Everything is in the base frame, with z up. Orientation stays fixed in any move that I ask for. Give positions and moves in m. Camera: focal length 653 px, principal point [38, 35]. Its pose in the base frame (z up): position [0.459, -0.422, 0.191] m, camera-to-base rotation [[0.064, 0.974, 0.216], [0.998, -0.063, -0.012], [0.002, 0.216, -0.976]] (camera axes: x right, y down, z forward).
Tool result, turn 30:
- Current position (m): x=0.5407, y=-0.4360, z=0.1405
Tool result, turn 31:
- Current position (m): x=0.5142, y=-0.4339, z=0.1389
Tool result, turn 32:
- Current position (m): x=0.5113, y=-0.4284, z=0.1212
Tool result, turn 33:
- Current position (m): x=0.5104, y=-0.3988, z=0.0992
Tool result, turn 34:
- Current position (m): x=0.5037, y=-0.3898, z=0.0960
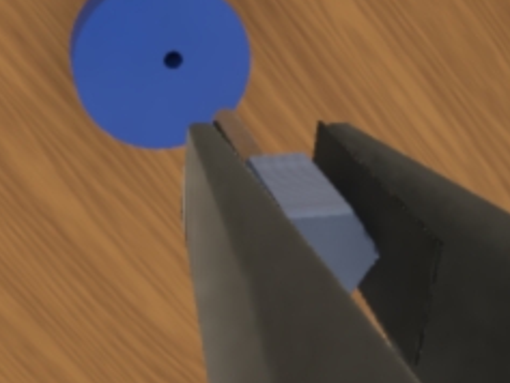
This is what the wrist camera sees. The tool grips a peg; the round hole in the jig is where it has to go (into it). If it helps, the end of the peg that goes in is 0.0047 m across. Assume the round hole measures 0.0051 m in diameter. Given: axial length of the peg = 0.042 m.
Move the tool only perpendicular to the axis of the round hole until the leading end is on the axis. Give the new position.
x=0.5064, y=-0.3885, z=0.0960
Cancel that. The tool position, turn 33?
x=0.5104, y=-0.3988, z=0.0992
